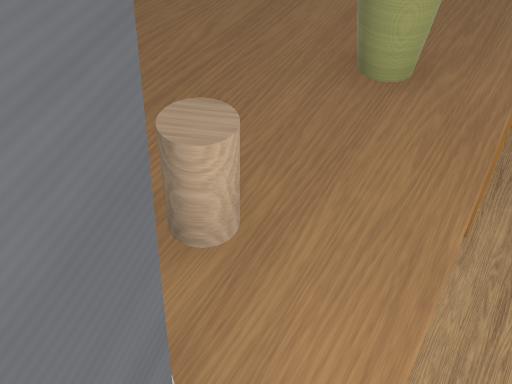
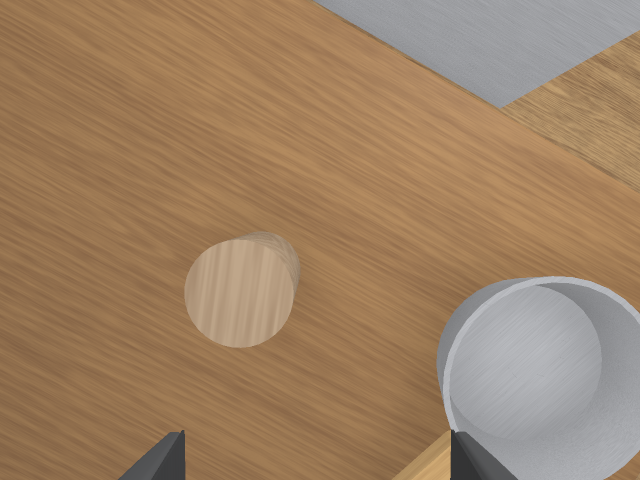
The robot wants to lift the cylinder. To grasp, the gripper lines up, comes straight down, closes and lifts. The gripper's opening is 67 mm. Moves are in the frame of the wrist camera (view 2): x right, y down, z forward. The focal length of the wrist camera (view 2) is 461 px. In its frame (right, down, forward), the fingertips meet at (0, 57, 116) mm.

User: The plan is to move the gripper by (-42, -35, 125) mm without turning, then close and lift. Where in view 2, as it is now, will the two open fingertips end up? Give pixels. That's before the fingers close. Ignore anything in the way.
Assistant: (175, 281) and (303, 281)

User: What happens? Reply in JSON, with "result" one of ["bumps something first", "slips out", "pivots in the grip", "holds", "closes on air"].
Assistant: {"result": "holds"}
